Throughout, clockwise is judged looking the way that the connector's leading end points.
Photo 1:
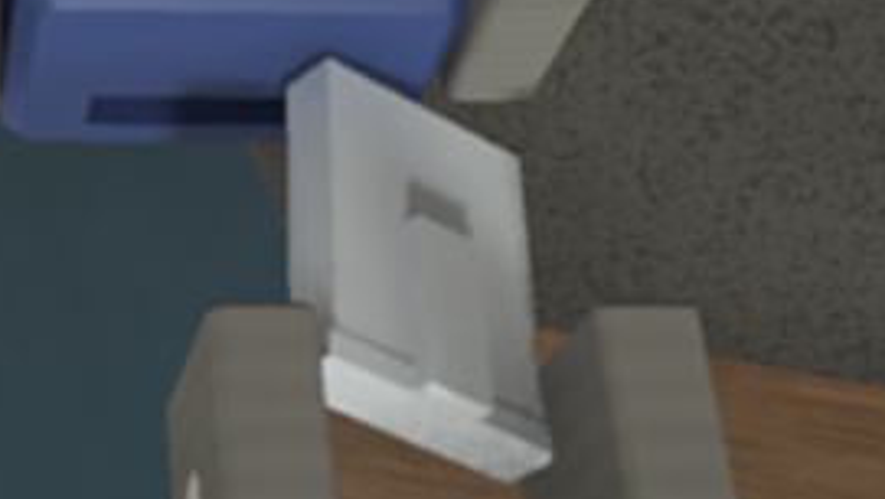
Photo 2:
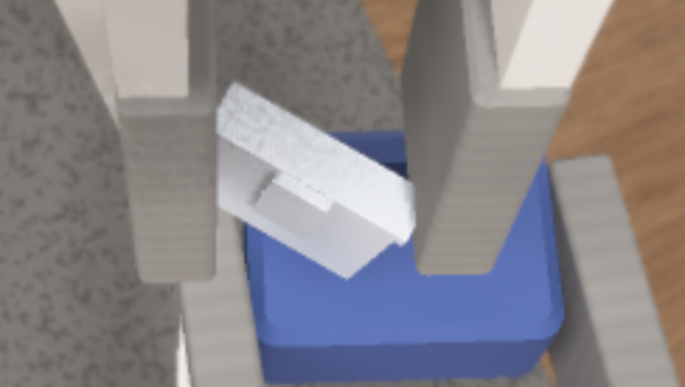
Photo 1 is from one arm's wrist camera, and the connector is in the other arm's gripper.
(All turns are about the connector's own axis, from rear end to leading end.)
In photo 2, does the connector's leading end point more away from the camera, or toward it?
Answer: Away
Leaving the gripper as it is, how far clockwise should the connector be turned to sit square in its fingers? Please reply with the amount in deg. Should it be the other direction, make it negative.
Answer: -31
